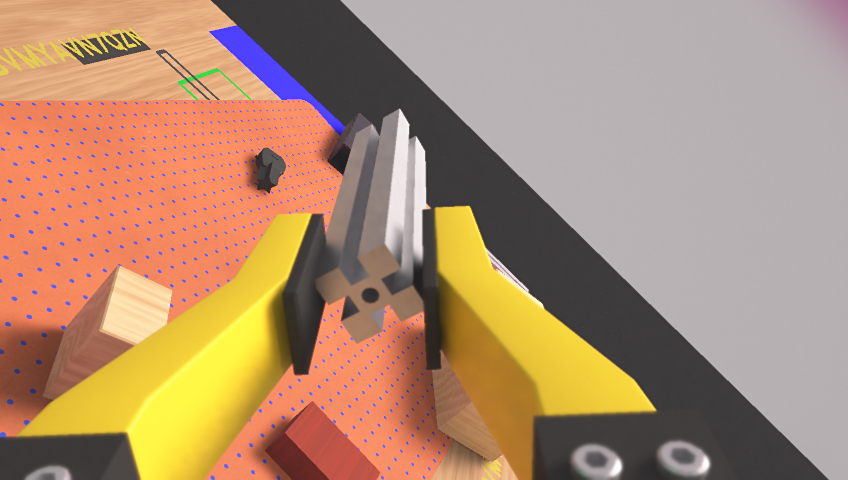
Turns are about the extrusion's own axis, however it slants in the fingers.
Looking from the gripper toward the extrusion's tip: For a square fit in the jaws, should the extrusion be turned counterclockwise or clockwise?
clockwise

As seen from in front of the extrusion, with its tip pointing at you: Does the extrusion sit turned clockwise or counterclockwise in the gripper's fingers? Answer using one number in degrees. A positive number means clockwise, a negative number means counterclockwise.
27

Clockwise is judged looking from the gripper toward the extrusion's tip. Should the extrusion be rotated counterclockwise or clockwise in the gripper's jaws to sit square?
clockwise
